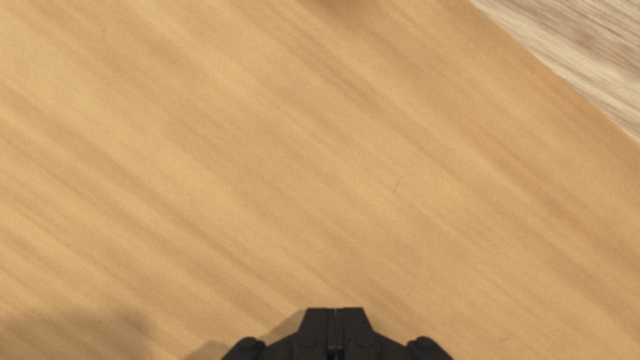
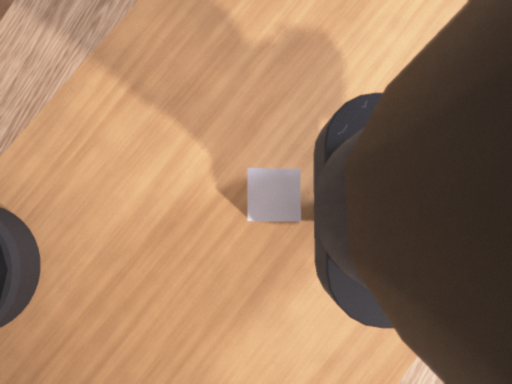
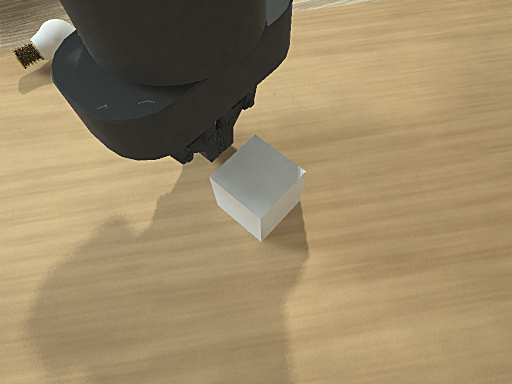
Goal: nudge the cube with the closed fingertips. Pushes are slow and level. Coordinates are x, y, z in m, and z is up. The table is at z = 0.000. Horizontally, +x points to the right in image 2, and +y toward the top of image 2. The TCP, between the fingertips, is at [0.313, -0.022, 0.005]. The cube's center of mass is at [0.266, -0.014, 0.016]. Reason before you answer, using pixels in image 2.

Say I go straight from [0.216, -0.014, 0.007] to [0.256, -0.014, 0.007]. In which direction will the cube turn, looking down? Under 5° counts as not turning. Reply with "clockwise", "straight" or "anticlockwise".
Center of mass: [272, 195]
Path: [197, 196] to [256, 196]
The line of the push goes through the center of mass.
That leaves almost no lever to turn it.
Answer: straight
